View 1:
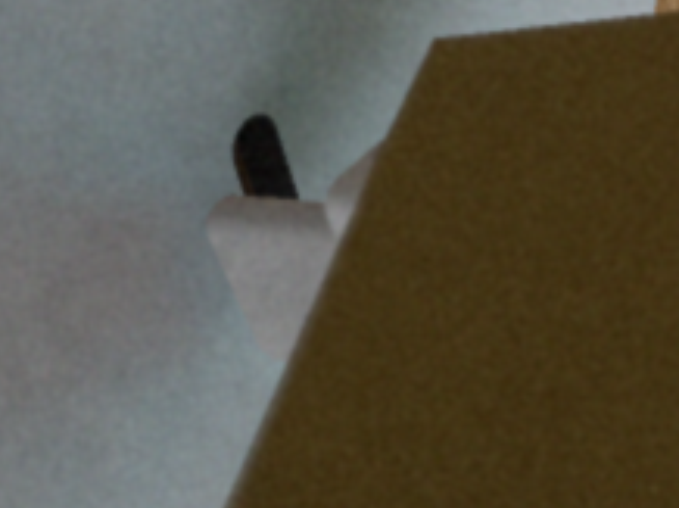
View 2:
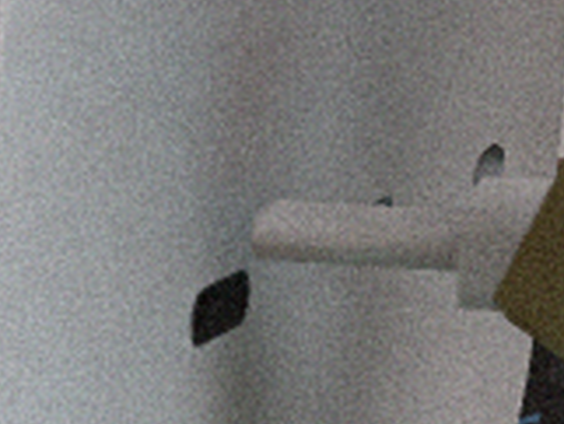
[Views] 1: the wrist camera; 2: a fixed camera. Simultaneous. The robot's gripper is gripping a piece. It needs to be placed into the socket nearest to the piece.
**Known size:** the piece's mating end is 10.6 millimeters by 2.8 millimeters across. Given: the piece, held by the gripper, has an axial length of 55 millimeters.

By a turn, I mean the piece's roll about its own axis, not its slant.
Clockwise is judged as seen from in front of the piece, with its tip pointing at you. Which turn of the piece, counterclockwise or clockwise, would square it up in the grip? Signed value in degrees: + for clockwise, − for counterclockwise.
4
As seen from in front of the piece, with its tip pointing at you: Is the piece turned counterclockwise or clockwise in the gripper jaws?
Counterclockwise
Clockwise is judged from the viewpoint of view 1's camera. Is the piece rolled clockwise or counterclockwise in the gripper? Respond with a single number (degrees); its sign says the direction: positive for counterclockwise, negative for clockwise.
-4
